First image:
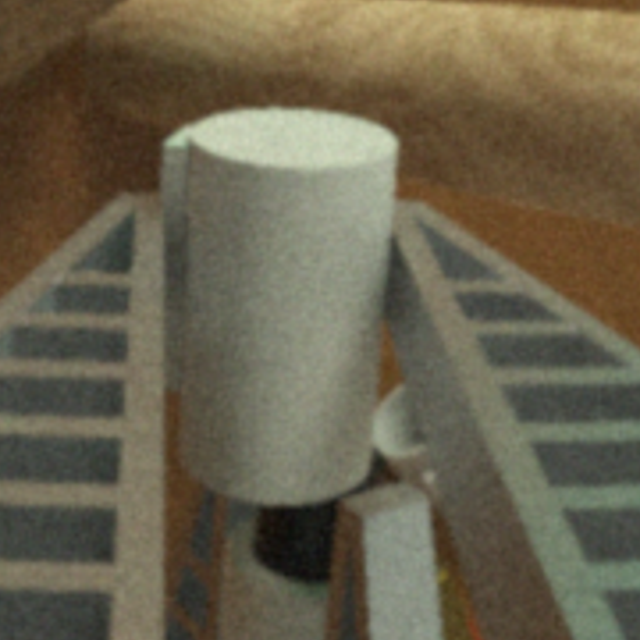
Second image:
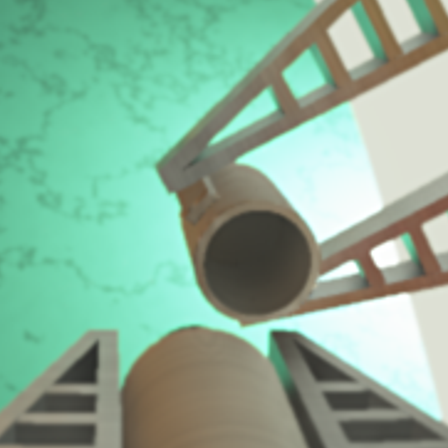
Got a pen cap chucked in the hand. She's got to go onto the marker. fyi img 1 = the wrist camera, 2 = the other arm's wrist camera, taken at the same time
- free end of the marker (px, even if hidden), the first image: [330, 394]
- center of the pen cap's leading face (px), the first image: [275, 458]
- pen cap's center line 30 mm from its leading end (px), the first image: [291, 179]
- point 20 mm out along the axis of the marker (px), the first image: [342, 227]
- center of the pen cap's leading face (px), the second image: [257, 263]
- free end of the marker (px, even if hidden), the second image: [189, 350]
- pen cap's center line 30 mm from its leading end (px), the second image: [235, 219]
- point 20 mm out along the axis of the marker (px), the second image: [181, 310]
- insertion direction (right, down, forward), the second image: [0.00, 0.26, -0.97]
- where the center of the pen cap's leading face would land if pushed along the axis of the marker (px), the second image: [258, 263]
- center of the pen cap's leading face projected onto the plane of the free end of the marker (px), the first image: [275, 459]
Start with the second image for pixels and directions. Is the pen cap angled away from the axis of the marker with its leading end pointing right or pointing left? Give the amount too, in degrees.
0.0 deg
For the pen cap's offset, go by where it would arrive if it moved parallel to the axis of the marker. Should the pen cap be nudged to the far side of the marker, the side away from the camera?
Yes
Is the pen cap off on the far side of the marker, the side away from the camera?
No
